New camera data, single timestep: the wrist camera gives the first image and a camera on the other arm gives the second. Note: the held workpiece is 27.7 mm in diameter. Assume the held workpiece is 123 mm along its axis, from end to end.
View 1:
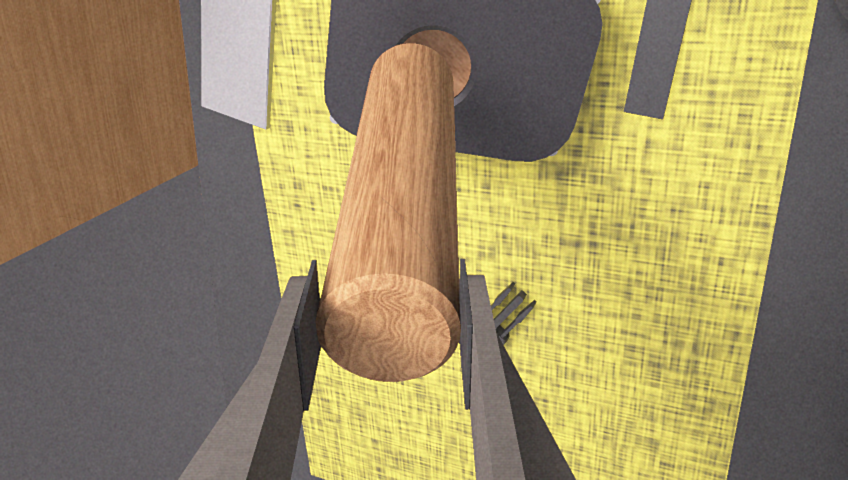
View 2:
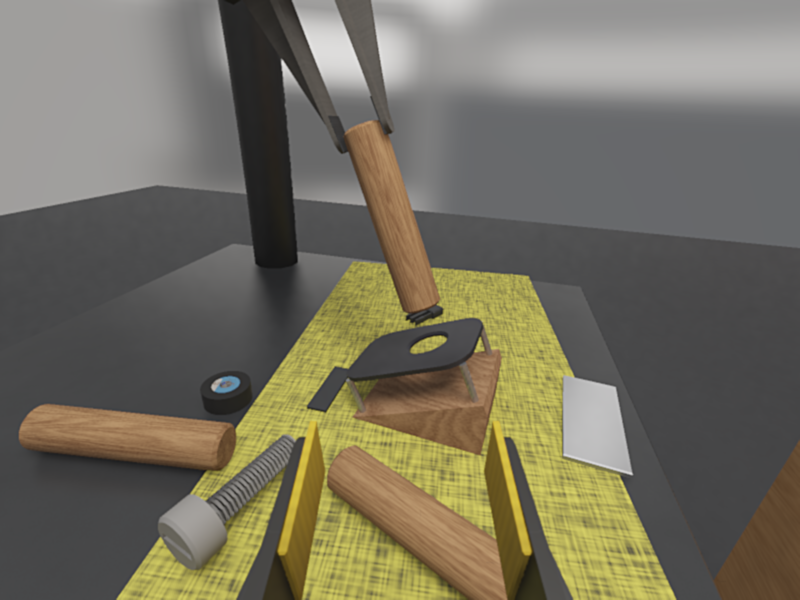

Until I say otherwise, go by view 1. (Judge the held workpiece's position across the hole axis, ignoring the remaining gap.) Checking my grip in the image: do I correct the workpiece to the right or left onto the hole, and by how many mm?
Right, 7.2 mm
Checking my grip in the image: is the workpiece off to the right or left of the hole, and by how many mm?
Left, 7.2 mm
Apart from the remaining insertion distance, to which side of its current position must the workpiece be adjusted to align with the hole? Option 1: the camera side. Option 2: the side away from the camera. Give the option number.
2
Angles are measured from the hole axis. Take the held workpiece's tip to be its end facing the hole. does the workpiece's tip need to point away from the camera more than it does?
yes
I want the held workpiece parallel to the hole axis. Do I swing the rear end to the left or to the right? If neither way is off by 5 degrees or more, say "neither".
neither
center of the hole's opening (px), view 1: x=432, y=69
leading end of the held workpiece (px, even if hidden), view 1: x=411, y=82
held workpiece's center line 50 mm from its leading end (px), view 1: x=404, y=153
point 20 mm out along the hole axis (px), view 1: x=432, y=88
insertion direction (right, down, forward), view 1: [0.01, -0.53, 0.85]
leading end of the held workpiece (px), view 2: x=422, y=306
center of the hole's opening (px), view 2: x=427, y=341
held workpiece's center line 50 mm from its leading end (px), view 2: x=399, y=237
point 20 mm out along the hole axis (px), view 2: x=418, y=317
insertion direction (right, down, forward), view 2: [0.34, 0.90, 0.27]
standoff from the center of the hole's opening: 28.7 mm
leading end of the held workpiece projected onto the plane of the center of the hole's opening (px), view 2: x=435, y=342
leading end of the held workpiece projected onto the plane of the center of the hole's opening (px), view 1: x=413, y=55
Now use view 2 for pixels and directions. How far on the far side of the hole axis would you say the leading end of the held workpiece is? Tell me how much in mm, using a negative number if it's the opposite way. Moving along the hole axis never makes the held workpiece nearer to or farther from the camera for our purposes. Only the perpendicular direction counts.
-7.0
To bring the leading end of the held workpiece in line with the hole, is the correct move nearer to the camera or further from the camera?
further
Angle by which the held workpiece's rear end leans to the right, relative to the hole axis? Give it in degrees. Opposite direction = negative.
1.8
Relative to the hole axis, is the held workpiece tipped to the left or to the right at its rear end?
right
